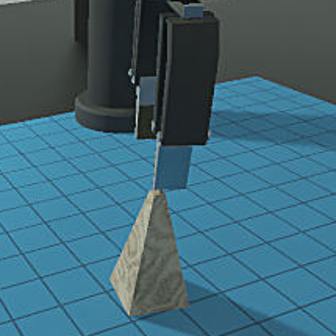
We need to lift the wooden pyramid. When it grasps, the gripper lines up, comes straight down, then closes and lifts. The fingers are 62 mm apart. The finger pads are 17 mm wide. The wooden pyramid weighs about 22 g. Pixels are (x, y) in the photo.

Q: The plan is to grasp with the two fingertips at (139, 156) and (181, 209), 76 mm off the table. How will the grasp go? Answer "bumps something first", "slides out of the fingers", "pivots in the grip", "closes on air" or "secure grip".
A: closes on air
